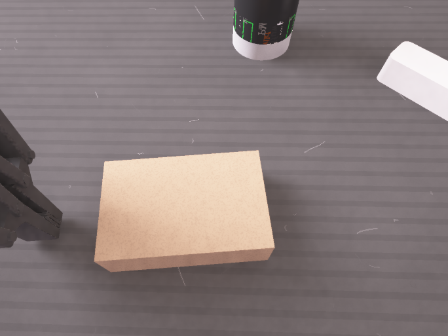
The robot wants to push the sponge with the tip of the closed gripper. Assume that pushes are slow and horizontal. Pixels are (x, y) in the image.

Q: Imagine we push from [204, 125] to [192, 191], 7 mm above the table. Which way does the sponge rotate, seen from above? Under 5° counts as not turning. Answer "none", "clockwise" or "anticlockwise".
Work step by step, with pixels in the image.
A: In the image, it goes mostly down.
The center of mass is at [185, 210]. Projected to the push's height, it's at [186, 214].
The push's line passes through the center of mass.
Pushing down, through the center of mass, slides it with almost no turn.
Answer: none
